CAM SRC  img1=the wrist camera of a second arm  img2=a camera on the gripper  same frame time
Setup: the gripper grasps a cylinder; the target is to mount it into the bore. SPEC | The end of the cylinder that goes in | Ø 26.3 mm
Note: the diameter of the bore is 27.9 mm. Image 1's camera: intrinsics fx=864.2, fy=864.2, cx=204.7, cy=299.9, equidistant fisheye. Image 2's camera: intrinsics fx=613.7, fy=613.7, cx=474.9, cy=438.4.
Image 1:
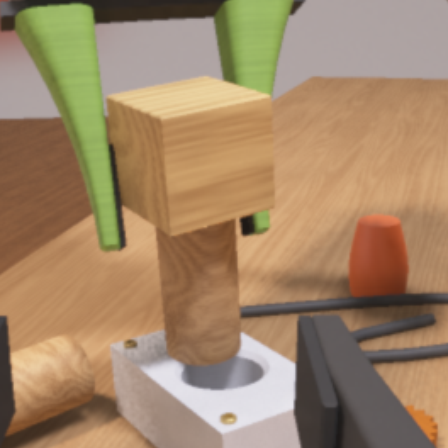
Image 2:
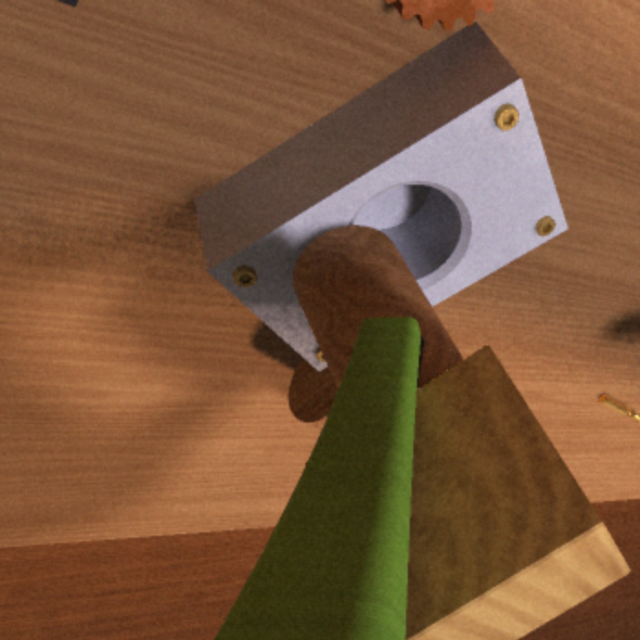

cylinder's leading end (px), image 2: (347, 273)
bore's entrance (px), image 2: (409, 242)
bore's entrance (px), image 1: (222, 368)
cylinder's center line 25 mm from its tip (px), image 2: (385, 345)
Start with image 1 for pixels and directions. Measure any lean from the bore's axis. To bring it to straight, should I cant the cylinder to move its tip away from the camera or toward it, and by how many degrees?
Tip toward the camera, 5.8°
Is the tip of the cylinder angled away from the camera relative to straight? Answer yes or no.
yes
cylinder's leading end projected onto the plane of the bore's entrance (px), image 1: (204, 349)
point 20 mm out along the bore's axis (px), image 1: (219, 312)
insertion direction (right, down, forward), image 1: [0.06, 0.93, 0.37]
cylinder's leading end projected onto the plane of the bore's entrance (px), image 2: (346, 269)
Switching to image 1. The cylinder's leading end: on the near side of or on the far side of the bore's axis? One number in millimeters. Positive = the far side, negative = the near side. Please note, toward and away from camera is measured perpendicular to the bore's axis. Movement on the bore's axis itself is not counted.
15
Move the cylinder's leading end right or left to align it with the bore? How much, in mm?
6 mm right
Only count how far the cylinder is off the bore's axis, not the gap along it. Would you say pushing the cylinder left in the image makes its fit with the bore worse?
Yes
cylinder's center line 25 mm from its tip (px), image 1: (199, 281)
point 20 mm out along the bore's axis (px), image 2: (435, 297)
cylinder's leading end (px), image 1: (204, 345)
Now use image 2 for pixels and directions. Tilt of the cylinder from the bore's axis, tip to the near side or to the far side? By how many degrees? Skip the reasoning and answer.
2.2° to the near side
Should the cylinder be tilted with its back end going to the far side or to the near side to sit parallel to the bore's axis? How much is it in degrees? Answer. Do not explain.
2.2° to the near side
